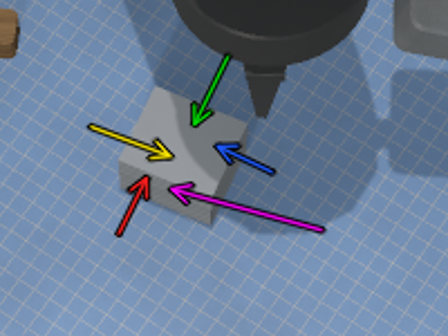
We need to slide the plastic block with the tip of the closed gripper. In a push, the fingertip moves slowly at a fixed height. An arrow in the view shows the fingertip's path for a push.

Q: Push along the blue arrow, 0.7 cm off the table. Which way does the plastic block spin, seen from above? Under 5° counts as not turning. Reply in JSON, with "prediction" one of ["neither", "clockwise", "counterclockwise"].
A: {"prediction": "counterclockwise"}

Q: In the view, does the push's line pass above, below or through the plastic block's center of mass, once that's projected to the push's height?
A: Above it

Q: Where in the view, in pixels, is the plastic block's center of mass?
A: (183, 156)

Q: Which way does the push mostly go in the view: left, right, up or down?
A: left
